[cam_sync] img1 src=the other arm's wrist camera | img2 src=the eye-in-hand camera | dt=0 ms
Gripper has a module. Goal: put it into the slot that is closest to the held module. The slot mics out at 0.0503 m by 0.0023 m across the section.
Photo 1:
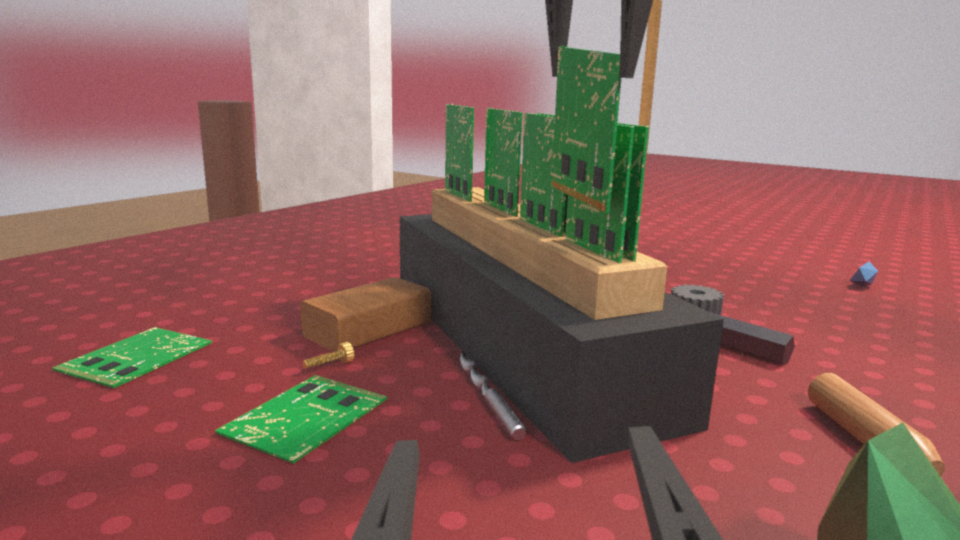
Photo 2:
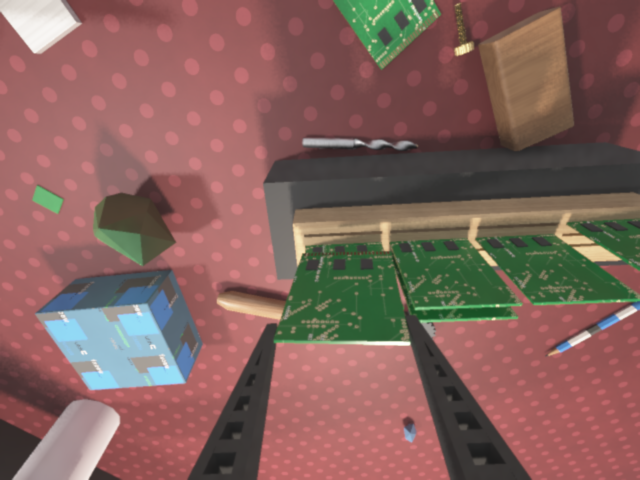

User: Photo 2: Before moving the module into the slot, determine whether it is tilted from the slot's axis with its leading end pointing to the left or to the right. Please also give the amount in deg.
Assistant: 5 deg right
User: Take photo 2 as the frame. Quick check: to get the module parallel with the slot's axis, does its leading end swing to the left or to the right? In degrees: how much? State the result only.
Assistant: 5 deg left
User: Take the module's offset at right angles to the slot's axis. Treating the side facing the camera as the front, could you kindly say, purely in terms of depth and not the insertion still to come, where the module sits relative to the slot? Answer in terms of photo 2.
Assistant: In front of it
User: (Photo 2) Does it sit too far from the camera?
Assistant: No.
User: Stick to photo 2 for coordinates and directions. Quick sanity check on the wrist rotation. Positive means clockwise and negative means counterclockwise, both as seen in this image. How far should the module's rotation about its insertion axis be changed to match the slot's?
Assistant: 2°
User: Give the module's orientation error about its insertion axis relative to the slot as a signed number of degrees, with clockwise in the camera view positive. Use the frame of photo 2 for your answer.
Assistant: -2°
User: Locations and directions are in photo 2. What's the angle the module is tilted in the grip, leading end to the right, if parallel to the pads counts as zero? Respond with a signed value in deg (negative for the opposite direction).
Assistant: 5
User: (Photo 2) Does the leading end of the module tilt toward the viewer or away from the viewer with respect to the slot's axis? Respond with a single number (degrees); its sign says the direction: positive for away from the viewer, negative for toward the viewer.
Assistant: 4
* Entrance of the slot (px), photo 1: (577, 251)
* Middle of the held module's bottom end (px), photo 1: (578, 199)
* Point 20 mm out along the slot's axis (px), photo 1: (580, 212)
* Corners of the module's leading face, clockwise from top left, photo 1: (551, 187), (554, 186), (608, 213), (605, 213)
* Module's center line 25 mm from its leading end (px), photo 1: (581, 148)
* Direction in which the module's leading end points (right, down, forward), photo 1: [-0.01, 0.92, 0.39]
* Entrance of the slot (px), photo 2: (343, 234)
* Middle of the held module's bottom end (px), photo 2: (345, 253)
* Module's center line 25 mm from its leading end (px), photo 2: (344, 276)
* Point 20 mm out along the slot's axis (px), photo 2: (345, 249)
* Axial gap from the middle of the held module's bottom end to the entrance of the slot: 27 mm
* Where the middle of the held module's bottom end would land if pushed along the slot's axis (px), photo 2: (343, 231)
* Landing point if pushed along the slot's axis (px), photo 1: (574, 251)
